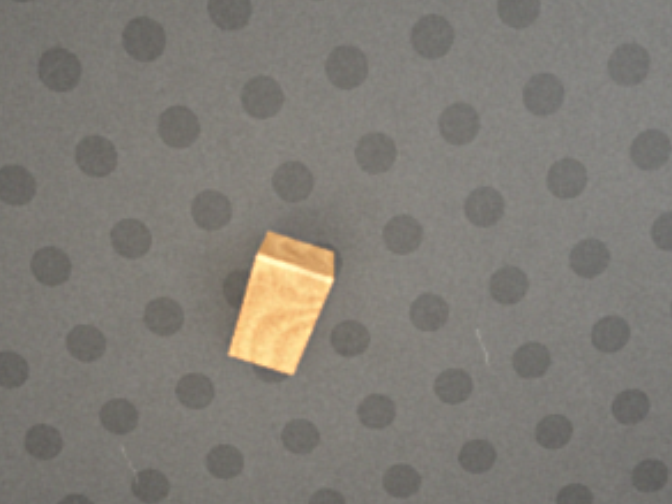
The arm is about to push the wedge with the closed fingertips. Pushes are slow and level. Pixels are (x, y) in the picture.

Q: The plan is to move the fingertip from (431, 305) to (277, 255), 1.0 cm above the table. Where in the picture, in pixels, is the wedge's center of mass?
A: (284, 295)

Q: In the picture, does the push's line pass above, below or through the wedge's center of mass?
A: Above it

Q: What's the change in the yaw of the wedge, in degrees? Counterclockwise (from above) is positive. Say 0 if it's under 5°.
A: 57
